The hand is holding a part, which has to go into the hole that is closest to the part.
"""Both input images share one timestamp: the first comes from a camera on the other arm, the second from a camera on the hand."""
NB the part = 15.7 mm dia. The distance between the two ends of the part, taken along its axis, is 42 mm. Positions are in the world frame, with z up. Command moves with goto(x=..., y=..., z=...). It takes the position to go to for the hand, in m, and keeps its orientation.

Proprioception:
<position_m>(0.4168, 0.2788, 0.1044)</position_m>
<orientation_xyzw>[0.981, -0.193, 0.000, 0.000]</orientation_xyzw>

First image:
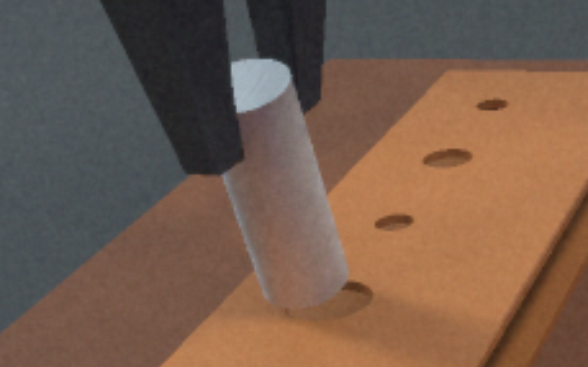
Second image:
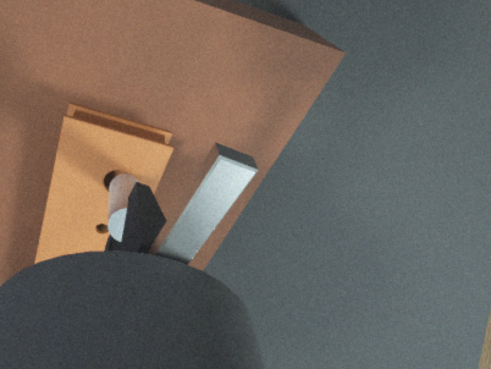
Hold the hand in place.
goto(x=0.4168, y=0.2788, z=0.1044)
